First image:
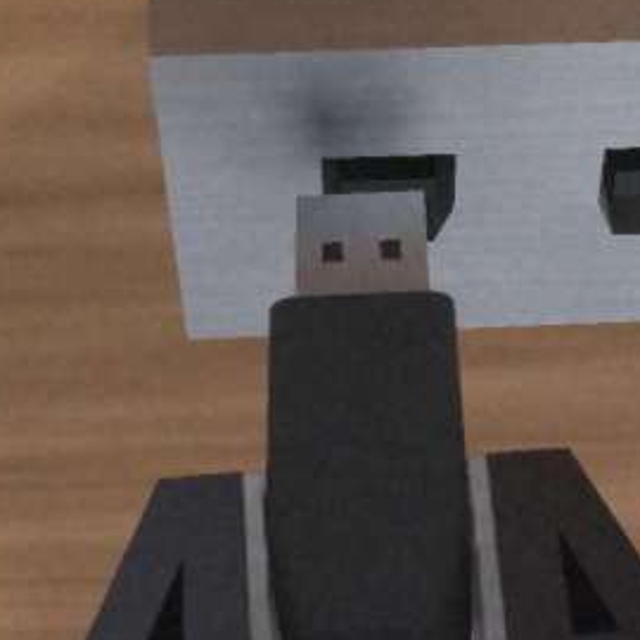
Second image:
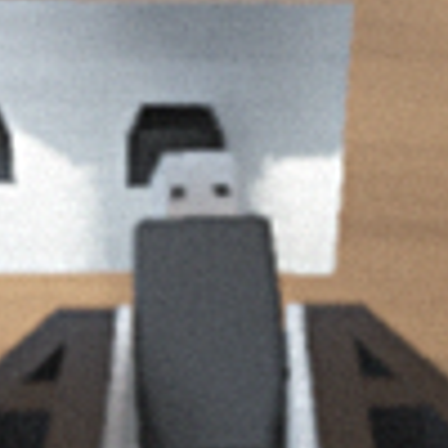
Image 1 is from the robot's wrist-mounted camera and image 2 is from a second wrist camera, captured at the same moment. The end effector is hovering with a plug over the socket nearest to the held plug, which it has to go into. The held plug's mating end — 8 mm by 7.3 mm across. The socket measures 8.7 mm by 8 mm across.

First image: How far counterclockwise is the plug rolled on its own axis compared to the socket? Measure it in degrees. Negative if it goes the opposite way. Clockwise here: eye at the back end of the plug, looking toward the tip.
2
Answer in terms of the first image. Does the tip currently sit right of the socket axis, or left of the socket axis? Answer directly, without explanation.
left
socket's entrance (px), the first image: (388, 200)
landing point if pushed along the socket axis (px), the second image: (197, 162)
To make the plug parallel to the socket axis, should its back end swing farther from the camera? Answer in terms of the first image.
yes
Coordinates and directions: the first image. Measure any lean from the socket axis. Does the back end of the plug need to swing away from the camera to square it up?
Yes
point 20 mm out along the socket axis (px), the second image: (175, 268)
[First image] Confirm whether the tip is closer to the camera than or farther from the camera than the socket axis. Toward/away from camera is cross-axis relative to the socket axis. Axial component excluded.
closer
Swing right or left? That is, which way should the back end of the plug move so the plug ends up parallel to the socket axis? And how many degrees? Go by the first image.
right, 1°
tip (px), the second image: (198, 187)
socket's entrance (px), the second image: (176, 146)
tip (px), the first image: (362, 236)
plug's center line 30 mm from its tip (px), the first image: (372, 599)
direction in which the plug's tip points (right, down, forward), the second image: [-0.04, -0.69, 0.72]
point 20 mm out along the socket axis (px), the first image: (406, 442)
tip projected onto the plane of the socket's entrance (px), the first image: (359, 185)
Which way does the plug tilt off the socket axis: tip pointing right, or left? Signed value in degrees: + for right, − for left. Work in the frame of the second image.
-1
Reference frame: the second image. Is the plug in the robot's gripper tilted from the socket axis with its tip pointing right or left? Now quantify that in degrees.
left, 1°
